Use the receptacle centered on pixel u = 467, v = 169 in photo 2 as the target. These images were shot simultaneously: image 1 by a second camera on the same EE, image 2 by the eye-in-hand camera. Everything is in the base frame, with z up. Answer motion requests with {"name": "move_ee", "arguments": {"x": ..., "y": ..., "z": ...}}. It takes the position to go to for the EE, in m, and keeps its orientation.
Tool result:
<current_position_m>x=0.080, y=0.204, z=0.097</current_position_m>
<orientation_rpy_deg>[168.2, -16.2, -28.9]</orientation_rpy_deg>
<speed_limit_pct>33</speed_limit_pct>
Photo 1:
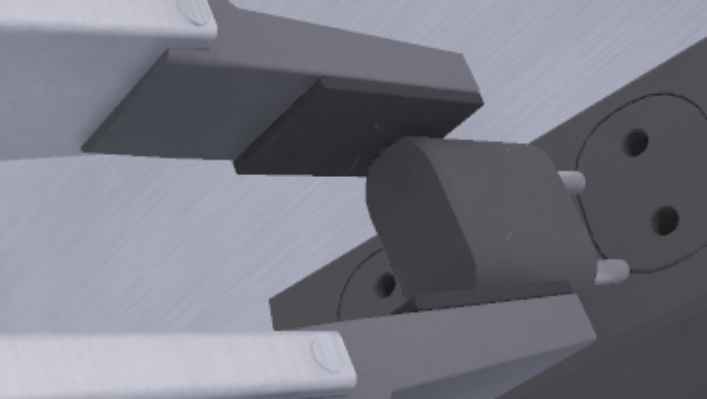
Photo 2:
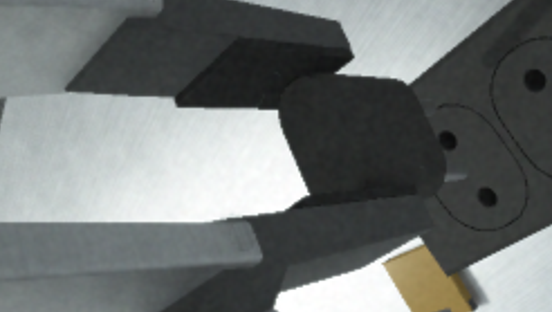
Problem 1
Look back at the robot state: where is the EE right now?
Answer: x=0.080, y=0.204, z=0.097
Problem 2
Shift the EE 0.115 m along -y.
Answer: {"name": "move_ee", "arguments": {"x": 0.080, "y": 0.089, "z": 0.097}}
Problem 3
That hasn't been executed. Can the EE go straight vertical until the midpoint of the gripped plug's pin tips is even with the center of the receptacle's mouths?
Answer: {"name": "move_ee", "arguments": {"x": 0.080, "y": 0.204, "z": 0.086}}
